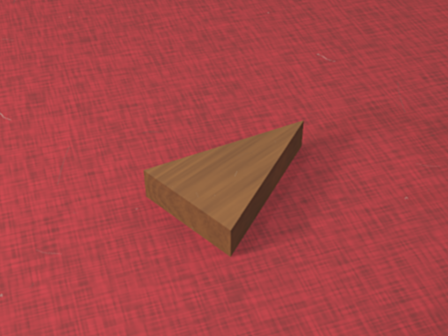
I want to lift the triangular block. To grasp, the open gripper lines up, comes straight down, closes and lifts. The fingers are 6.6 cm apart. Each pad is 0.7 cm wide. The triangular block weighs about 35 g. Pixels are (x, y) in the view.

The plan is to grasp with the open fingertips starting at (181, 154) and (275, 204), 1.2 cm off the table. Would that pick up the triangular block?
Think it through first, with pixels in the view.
Way in: clear.
The fingers overlap it by 0.7 cm from their tips.
Width at the pads: 4.4 cm
Once gripped, the pads press on it about 20° from head-on.
Weight: about 35 g
Center of mass: (228, 183), 0.1 cm horizontally from the middle of where it's gripped
The pads can hold that.
Answer: Yes.
